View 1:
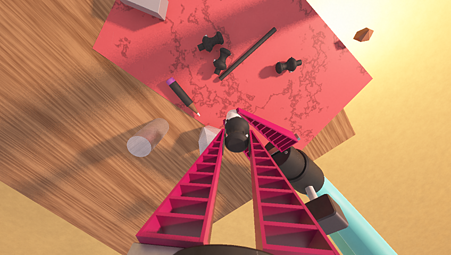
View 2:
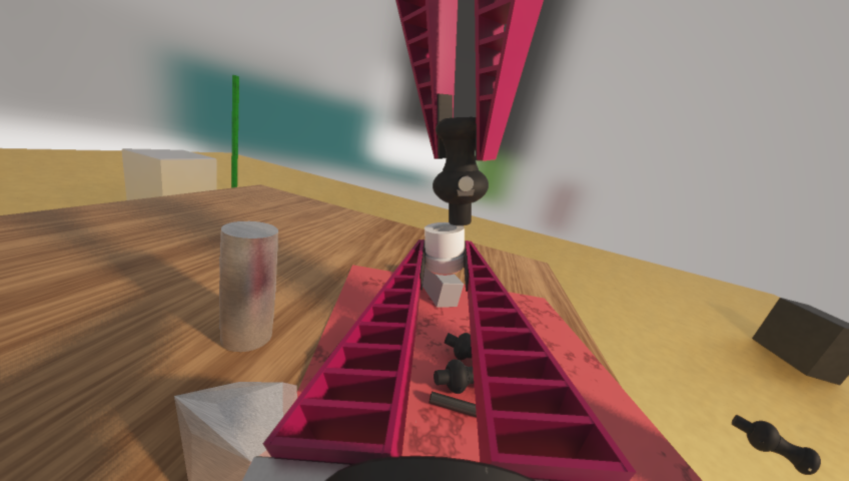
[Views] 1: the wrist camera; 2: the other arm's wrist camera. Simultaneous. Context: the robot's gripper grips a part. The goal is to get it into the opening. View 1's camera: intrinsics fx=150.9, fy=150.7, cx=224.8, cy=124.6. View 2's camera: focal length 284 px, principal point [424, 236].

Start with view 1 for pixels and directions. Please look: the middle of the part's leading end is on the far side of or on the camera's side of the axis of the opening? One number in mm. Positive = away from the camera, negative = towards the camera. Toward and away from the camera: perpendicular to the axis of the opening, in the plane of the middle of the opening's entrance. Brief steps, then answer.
View 1: tip at [237, 120], opening at [233, 123]
View 2: tip at [459, 222], opening at [444, 227]
Let g be the gap along the axis, d the offset away from view 1's camera, and s the offset to the right in view 1
s ≈ 4.9 mm
In view 1 it looks -5.1 mm out along the axis: 0.5 g + 0.87 d - 0.02 s = -5.1
In view 2 it looks 2.5 mm out along the axis: 0.96 g - 0.2 d - 0.21 s = 2.5
Solving: g = 2.2 mm, d = -7.0 mm
Answer: -7.0

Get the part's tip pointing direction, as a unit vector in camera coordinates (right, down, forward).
[0.09, -0.50, 0.86]

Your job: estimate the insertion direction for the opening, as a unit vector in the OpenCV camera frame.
[0.09, -0.50, 0.86]

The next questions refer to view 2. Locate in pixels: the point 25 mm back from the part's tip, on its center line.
[460, 175]

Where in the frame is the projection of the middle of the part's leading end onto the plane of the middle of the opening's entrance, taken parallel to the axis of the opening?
[459, 226]

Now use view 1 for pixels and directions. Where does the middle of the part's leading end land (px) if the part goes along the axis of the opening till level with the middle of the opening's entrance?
[237, 119]
